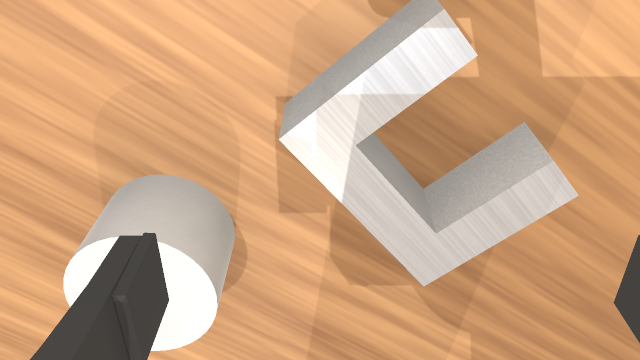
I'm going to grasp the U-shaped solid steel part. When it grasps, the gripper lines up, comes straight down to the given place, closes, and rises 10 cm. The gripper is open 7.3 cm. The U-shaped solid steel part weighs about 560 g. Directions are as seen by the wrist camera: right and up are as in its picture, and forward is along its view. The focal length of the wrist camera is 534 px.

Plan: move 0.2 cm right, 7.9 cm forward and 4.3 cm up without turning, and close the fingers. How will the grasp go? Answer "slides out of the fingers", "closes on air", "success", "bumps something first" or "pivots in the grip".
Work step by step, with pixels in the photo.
Open fingertips: (246, 85) and (485, 85)
Their height above the table: 1.4 cm
Way in: clear.
The fingers overlap it by 1.4 cm from their tips.
Width at the pads: 4.0 cm
Once gripped, the pads press on it head-on.
Weight: about 560 g
Center of mass: (411, 157), 3.0 cm horizontally from the middle of where it's gripped
The pads can hold that.
Answer: success
